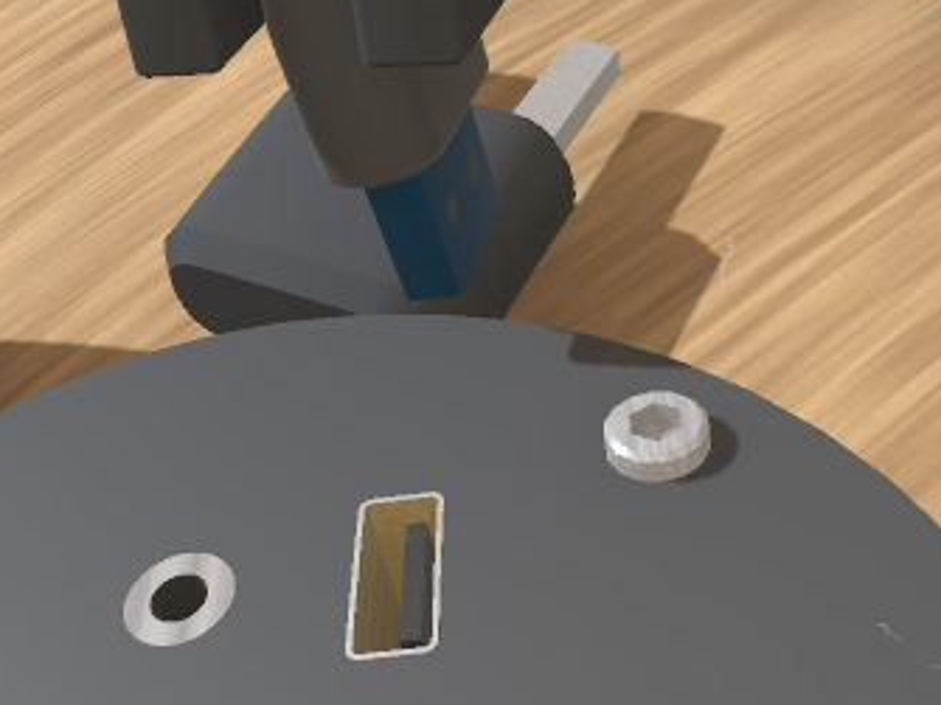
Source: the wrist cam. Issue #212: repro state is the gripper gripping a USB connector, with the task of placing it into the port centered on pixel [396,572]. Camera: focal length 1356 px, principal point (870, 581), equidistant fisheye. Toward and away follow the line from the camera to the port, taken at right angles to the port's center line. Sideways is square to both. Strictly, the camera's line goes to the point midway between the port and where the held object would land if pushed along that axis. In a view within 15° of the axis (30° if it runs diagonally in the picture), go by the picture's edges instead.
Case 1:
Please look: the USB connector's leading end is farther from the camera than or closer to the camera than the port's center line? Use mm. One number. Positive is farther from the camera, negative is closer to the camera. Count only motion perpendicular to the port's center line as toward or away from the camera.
31.3
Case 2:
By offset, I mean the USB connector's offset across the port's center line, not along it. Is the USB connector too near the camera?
No
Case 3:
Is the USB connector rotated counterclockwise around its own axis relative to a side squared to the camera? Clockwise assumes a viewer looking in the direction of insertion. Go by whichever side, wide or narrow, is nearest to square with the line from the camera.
No
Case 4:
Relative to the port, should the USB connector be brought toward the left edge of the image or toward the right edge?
It should be brought toward the left edge.
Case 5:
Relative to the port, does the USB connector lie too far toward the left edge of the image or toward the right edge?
It lies too far toward the right edge.
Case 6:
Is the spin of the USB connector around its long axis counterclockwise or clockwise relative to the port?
Clockwise
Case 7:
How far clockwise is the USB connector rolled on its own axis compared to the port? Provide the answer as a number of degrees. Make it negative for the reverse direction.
14
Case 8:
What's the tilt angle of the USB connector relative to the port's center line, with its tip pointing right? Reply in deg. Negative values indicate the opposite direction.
8
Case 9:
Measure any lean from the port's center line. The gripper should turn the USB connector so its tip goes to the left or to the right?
So the tip goes to the left.
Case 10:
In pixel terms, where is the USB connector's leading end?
(457, 253)
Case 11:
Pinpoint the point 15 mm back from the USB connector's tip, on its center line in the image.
(399, 86)
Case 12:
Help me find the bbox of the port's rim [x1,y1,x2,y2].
[351, 496, 438, 655]
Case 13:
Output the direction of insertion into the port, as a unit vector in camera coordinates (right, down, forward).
[-0.04, 0.67, 0.74]
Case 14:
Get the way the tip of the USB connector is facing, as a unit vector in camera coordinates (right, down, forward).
[0.10, 0.65, 0.75]
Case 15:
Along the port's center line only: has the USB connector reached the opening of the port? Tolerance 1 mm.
Yes
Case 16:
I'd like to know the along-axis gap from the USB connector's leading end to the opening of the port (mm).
0.6 mm
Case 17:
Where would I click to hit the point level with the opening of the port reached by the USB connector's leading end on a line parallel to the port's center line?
(458, 259)
